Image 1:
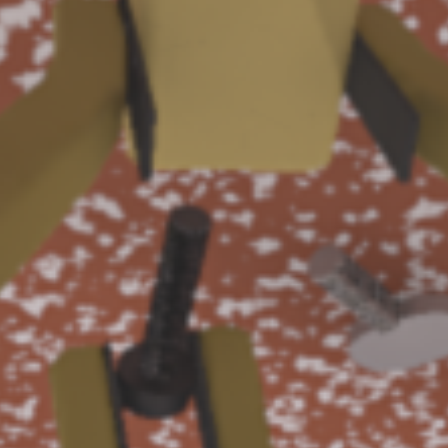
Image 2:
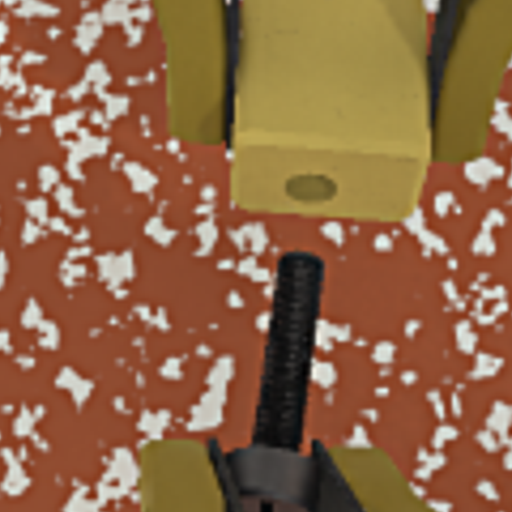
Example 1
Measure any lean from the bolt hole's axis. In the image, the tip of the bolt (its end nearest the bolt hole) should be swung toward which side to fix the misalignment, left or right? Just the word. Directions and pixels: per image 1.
left

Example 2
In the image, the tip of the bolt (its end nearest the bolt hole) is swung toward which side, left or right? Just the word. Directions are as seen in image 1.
right

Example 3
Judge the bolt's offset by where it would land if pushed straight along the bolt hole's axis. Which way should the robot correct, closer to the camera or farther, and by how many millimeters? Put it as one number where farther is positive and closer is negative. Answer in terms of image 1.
+2 mm

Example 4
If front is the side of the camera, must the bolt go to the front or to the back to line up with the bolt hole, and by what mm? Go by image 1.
To the back, 2 mm.

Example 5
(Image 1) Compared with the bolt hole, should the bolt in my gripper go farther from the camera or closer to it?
It should go farther from the camera.
